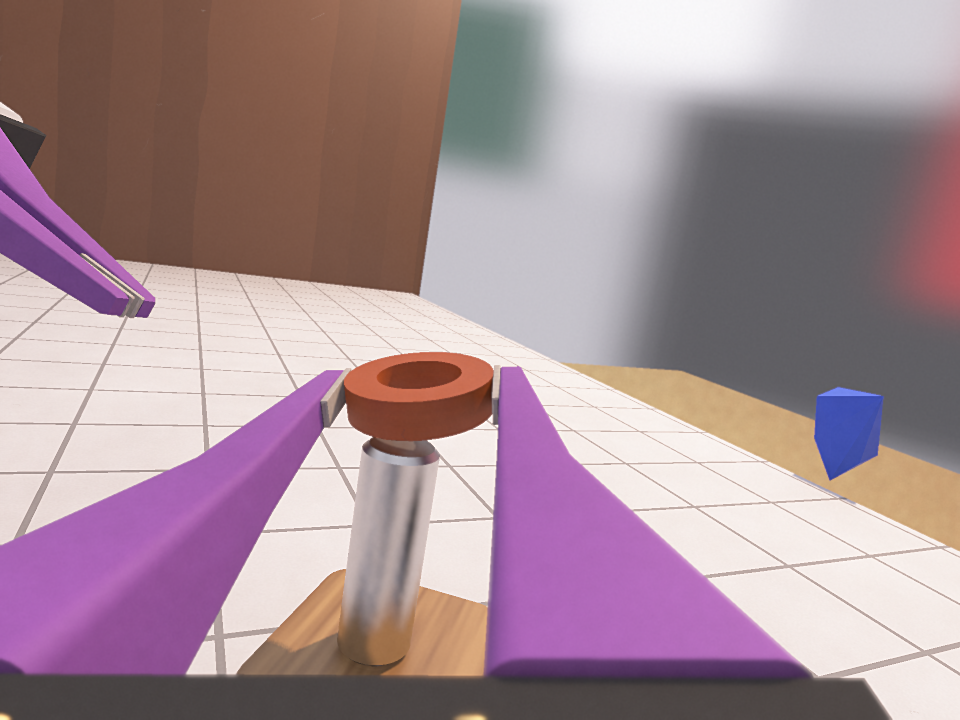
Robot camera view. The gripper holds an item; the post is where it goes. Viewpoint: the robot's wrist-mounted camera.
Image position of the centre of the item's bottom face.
(421,410)
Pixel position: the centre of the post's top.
(402,444)
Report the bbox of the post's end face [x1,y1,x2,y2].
[369, 433, 434, 457]
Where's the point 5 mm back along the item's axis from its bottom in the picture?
(420,389)
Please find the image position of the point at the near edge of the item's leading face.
(420,441)
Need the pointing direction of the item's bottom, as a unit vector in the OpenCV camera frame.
[0.04, 0.95, 0.31]
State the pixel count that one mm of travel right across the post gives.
4.8
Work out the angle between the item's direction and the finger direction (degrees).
90°
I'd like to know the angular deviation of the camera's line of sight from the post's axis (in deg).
70°
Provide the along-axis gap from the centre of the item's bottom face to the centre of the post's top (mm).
5.4 mm
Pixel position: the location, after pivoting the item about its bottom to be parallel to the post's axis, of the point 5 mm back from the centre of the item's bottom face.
(425,388)
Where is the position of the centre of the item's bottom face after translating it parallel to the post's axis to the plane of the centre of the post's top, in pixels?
(418,432)
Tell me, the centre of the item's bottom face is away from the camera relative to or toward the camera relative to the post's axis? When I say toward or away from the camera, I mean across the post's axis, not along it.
Away
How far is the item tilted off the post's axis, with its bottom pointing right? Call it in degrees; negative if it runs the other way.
12
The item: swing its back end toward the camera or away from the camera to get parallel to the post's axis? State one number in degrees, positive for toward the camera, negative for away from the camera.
-6
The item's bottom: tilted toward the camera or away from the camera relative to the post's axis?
Away
